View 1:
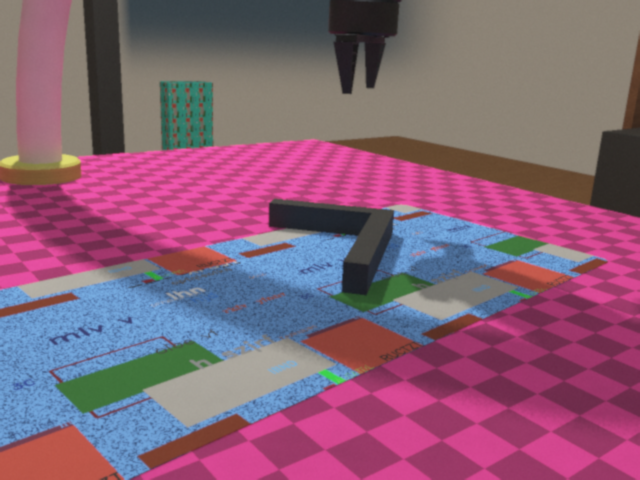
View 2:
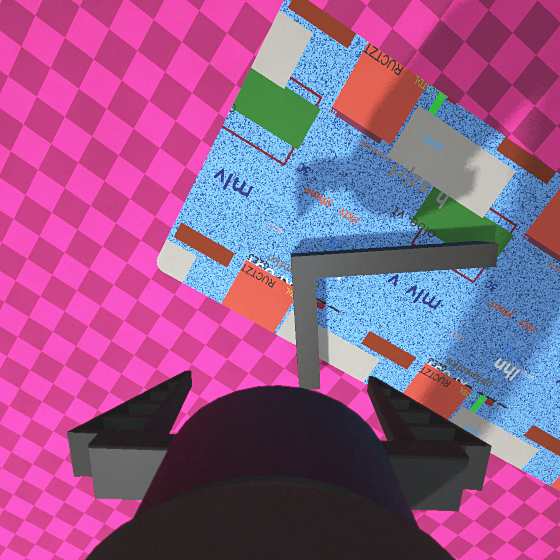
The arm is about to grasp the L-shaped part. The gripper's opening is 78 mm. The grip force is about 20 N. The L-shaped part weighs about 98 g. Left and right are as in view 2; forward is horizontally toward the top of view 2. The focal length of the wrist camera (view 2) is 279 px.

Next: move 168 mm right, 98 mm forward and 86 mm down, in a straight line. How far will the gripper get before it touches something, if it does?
All the way
